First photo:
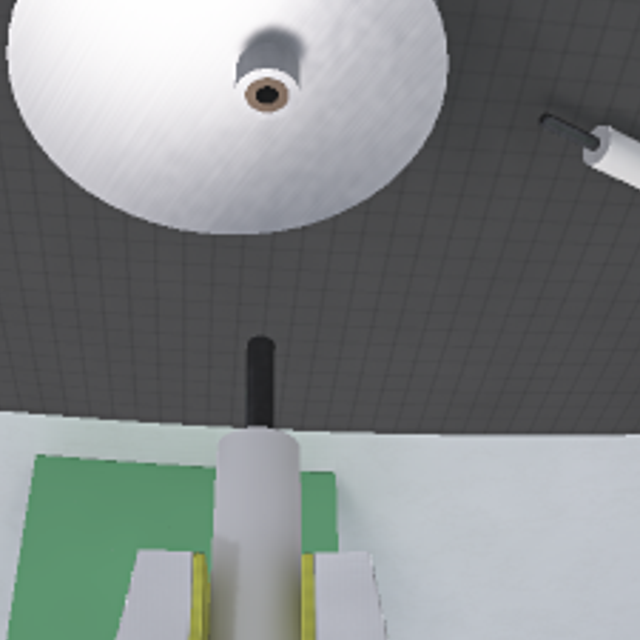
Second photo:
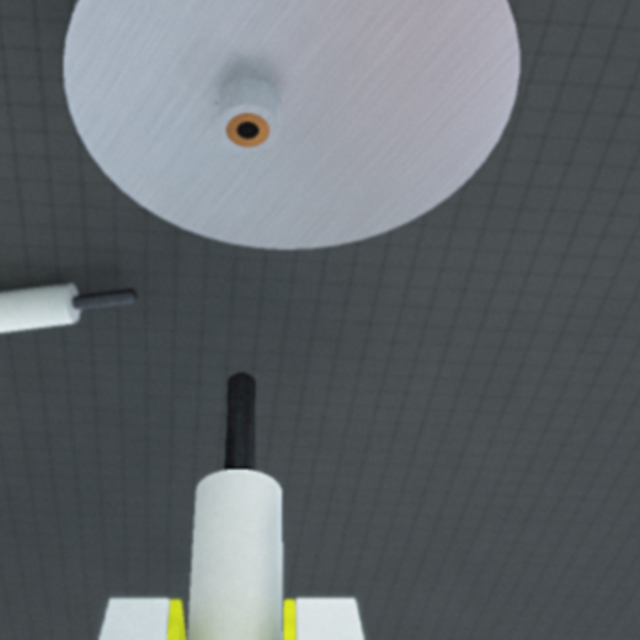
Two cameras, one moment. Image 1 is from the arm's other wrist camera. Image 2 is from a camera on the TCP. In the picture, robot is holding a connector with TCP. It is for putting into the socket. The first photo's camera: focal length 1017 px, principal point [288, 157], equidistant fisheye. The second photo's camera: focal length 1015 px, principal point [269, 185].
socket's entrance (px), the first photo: [267, 95]
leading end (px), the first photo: [261, 341]
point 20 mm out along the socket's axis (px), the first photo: [265, 170]
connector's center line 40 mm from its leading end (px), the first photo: [255, 604]
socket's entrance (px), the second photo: [247, 130]
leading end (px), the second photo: [241, 378]
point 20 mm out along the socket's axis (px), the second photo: [245, 206]
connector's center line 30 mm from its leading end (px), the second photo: [236, 583]
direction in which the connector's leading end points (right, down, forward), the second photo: [0.00, -0.68, 0.74]
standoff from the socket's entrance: 55 mm
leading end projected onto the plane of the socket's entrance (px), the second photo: [247, 130]
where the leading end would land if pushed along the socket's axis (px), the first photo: [267, 95]
